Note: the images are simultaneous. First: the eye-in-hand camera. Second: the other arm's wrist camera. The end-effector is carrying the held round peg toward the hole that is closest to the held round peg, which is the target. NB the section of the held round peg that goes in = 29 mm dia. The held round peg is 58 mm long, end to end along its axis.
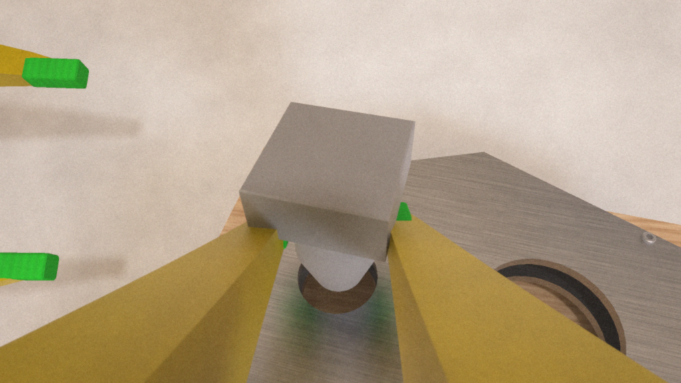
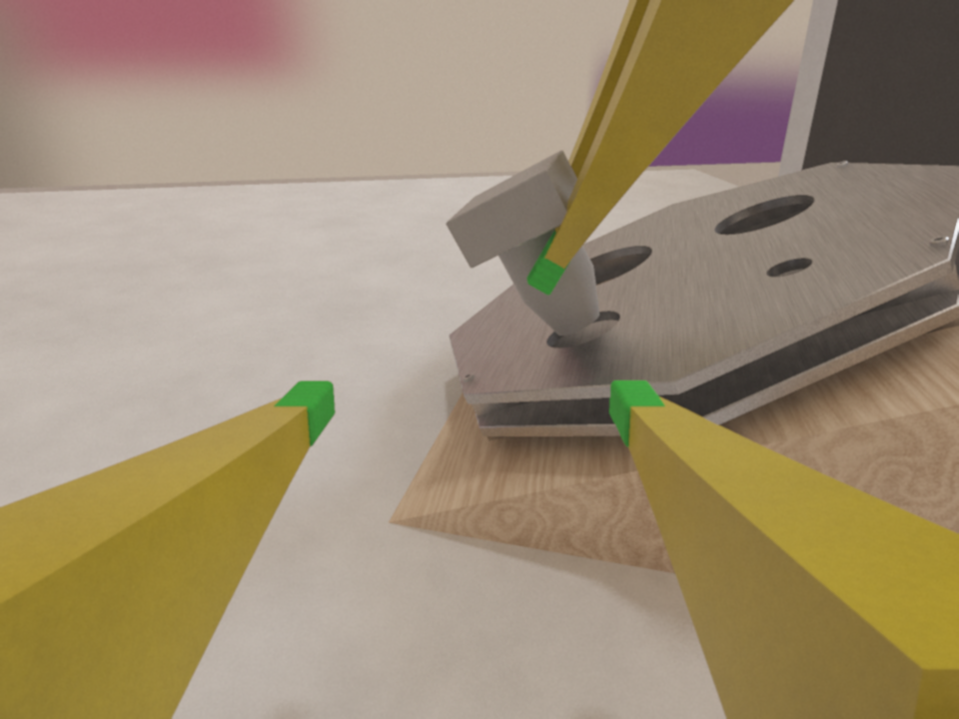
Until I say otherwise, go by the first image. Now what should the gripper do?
Tilt the held round peg's back end 6 degrees toward the camera, pivoting on its tip. Move the held round peg 1 mm left and 1 mm toward the camera. Then push it straight in.
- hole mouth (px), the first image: x=337, y=275
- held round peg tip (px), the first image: x=338, y=270
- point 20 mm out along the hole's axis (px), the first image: x=334, y=248
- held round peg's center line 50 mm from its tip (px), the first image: x=334, y=174
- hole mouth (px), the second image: x=582, y=328
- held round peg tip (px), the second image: x=578, y=323
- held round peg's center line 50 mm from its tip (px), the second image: x=516, y=205
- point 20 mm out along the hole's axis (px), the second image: x=564, y=281
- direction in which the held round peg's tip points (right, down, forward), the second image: [0.48, 0.83, 0.29]
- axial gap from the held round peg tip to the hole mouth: 3 mm
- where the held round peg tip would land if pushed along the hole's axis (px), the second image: x=580, y=329
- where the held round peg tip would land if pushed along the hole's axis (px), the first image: x=339, y=273
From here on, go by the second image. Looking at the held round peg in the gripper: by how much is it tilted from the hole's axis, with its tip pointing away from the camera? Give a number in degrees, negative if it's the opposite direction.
-1
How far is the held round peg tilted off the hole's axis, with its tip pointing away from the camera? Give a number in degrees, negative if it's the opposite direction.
-1
